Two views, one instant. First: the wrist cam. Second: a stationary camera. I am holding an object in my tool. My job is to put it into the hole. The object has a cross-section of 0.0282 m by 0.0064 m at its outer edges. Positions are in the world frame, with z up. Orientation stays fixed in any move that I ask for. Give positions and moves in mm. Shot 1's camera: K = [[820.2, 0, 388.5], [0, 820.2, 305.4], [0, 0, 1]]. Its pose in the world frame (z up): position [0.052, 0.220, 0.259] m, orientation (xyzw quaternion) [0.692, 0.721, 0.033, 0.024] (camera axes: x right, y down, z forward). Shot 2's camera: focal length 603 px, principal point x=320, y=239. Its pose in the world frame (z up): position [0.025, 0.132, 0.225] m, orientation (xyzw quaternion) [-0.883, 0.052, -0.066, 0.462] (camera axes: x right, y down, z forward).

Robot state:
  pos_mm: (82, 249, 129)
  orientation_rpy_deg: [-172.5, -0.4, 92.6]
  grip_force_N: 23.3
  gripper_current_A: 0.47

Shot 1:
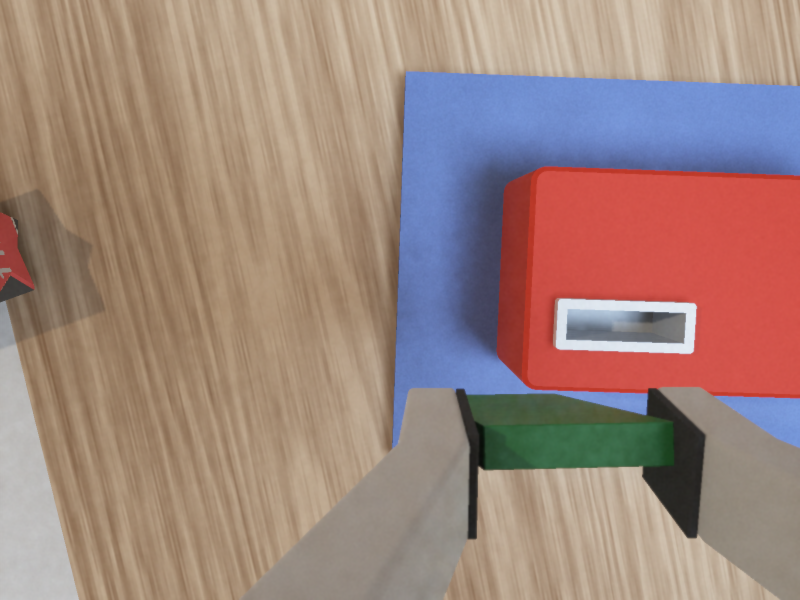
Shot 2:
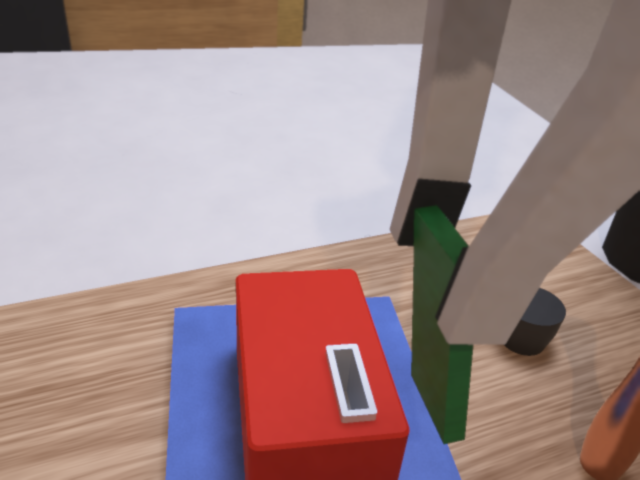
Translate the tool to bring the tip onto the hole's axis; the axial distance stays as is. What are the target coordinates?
(65, 285, 129)
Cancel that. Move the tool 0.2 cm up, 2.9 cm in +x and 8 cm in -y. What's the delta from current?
(29, -80, 2)
